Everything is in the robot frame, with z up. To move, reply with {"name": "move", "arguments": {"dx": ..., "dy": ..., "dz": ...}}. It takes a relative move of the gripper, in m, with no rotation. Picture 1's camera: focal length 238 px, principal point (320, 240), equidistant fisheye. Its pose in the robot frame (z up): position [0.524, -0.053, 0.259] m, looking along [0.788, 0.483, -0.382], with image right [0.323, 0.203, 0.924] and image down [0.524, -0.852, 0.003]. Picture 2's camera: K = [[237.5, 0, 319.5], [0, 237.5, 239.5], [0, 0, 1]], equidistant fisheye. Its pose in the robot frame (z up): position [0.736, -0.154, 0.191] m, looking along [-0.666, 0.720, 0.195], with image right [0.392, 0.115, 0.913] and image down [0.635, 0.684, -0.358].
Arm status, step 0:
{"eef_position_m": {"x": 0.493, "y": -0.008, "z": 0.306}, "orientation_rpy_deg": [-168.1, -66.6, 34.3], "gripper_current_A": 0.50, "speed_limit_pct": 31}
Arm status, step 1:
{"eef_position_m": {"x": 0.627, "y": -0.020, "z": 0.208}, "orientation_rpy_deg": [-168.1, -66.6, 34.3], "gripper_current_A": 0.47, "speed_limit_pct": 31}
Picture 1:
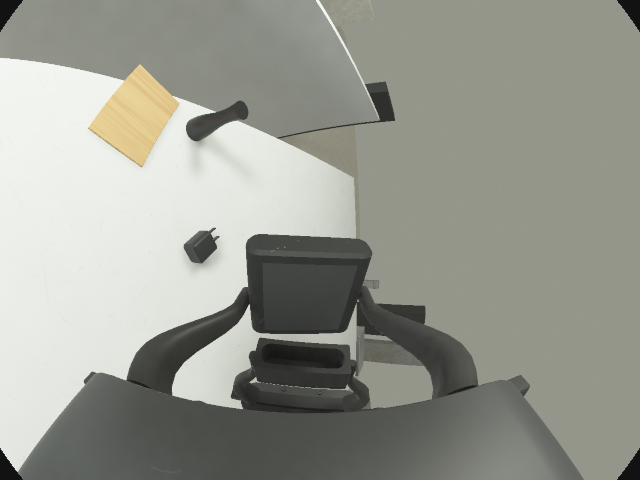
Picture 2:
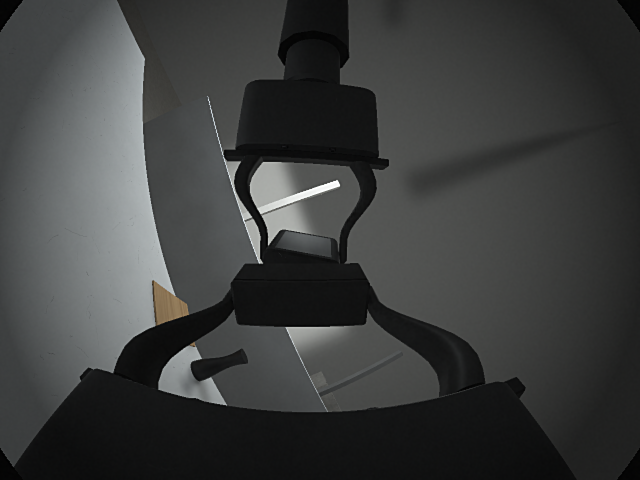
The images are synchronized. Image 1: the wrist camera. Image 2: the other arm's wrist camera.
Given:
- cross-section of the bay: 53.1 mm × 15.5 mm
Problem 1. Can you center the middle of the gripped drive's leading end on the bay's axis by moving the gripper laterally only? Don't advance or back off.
{"name": "move", "arguments": {"dx": 0.000, "dy": -0.001, "dz": 0.002}}
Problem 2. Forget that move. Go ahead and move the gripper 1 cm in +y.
{"name": "move", "arguments": {"dx": 0.000, "dy": 0.010, "dz": 0.000}}
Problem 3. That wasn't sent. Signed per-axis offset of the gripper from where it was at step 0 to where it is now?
{"x": 0.134, "y": -0.012, "z": -0.098}
